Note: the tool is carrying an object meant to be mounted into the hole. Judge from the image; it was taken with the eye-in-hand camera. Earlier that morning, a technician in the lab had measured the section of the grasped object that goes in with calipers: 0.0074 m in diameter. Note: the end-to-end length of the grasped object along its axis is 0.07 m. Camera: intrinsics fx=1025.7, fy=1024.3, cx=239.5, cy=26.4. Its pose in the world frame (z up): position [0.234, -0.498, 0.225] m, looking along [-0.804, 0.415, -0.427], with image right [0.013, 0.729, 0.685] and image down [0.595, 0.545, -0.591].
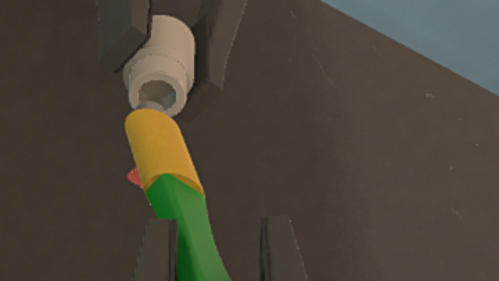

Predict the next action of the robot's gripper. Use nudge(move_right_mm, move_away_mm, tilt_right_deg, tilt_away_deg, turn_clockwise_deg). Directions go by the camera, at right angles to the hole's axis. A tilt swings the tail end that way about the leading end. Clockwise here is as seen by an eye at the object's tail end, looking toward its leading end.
nudge(1.6, -0.2, -13, 2, 0)
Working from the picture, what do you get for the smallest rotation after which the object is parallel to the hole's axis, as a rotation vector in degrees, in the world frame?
[2, 10, -9]
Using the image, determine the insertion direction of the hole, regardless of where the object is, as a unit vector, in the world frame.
[-0.99, 0.08, -0.10]
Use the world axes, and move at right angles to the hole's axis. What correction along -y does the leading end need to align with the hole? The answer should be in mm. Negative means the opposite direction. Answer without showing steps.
-1.2
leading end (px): (147, 115)
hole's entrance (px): (156, 96)
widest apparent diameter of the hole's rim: 38 px
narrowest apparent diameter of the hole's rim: 32 px
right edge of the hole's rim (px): (176, 97)
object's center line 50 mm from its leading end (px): (201, 270)
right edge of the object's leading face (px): (164, 114)
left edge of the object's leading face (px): (130, 116)
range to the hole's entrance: 22.6 cm
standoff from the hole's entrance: 7.2 mm
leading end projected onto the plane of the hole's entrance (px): (149, 96)
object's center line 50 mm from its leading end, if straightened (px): (132, 280)
